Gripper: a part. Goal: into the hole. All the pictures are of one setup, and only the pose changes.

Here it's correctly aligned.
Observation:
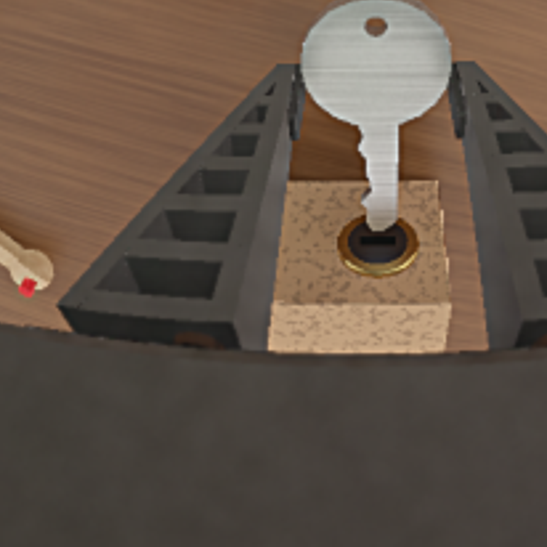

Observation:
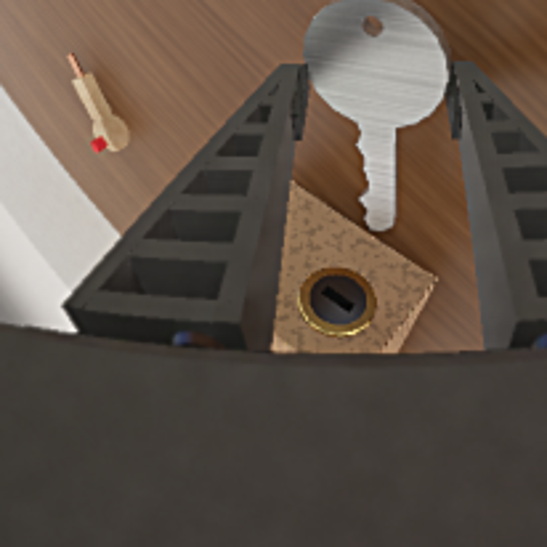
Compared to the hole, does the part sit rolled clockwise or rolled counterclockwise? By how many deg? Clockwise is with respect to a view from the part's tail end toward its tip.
counterclockwise, 16 degrees

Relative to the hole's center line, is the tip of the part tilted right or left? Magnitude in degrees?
right, 12 degrees

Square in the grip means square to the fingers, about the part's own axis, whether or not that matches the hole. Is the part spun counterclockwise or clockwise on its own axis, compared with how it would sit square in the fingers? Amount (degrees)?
clockwise, 17 degrees

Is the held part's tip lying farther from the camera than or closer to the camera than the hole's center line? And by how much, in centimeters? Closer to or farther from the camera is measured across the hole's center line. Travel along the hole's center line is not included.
farther, 1.07 cm

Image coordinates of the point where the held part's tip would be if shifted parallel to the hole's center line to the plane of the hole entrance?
x=363, y=268
